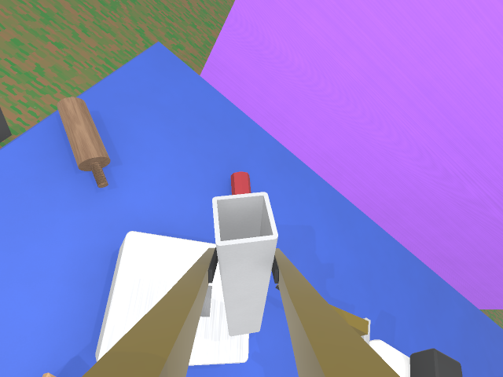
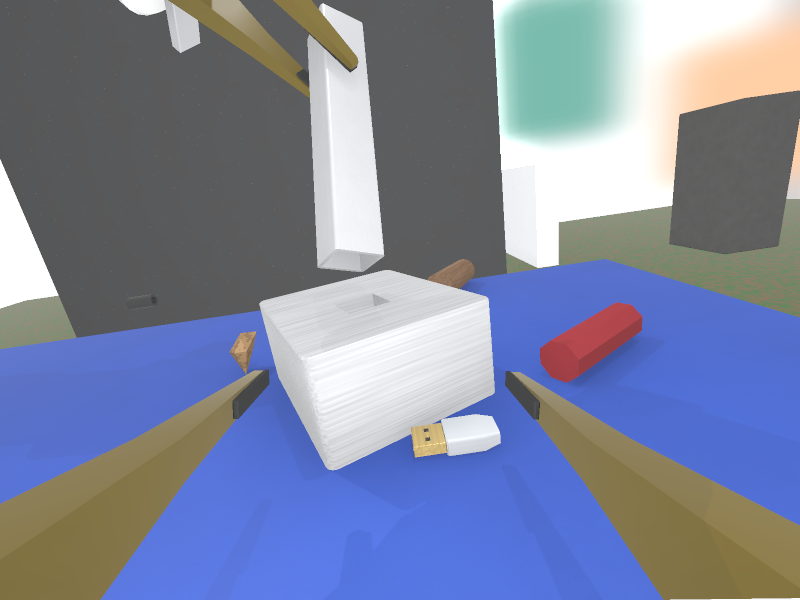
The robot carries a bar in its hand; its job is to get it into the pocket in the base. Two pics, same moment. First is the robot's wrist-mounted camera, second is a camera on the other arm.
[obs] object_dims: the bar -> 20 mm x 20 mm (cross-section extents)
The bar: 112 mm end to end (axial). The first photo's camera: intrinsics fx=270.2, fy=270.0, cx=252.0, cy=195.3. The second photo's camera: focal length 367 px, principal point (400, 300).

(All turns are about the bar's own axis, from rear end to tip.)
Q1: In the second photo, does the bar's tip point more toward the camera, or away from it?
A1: toward
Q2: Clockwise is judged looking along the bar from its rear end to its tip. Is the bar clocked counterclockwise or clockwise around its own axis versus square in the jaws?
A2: counterclockwise
